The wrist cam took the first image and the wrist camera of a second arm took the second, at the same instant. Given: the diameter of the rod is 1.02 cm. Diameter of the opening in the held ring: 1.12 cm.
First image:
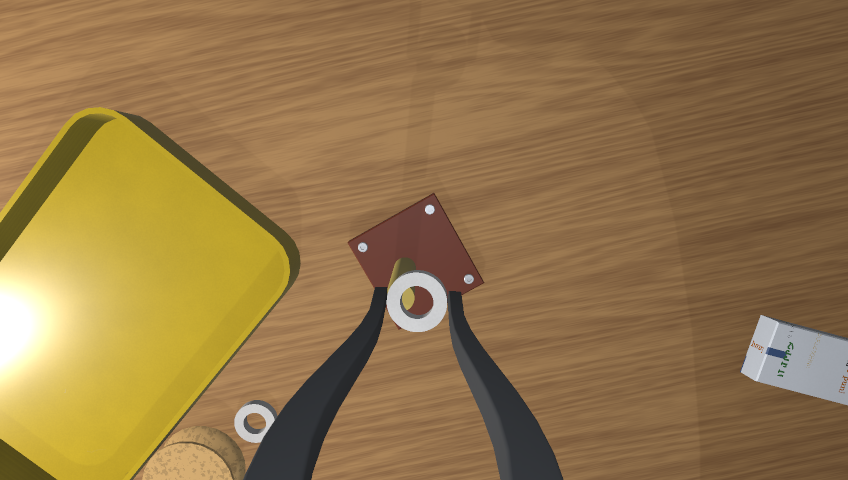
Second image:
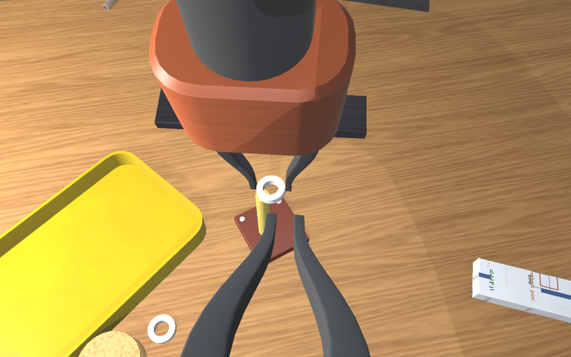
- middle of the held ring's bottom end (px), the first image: (418,299)
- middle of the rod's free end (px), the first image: (399,298)
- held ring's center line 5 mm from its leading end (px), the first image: (416,302)
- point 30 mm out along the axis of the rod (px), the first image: (395,322)
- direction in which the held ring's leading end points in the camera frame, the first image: [0.10, -0.12, 0.99]
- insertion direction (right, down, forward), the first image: [0.00, -0.13, 0.99]
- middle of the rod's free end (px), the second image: (262,195)
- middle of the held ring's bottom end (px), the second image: (271,191)
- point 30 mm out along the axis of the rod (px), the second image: (260,172)
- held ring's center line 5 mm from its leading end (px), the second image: (270,187)
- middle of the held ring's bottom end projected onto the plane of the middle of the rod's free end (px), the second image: (271,194)
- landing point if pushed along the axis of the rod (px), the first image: (418,295)
